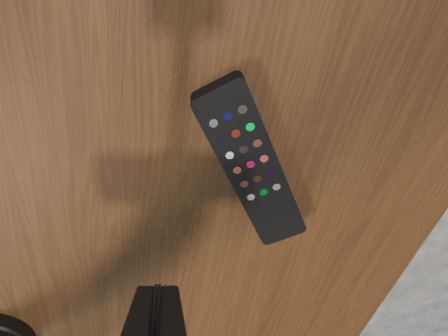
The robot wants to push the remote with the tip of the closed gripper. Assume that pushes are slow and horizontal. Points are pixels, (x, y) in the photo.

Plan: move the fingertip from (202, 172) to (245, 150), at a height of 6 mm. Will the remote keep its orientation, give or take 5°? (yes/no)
no
